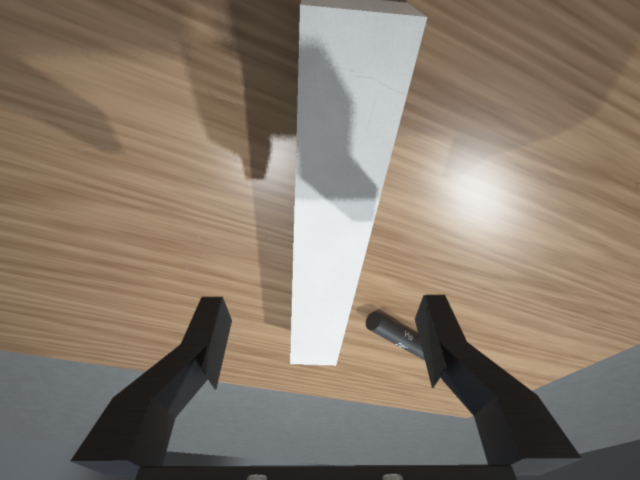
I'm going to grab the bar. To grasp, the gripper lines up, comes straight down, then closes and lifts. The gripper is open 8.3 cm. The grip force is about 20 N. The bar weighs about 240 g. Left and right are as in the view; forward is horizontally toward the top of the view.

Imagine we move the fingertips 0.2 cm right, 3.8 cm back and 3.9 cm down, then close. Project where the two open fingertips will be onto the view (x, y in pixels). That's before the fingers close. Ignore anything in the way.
[257, 289] and [393, 288]

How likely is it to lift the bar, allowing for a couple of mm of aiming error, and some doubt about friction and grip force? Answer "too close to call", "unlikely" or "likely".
too close to call
